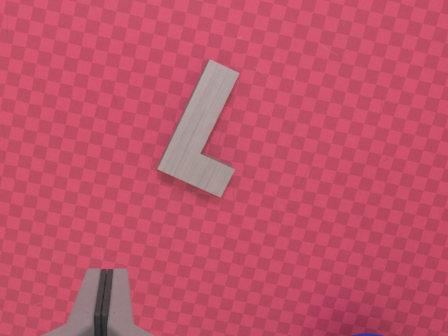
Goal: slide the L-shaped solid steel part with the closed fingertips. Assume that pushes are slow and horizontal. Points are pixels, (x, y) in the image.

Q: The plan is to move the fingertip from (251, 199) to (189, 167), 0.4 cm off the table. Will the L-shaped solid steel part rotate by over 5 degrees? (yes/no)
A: yes
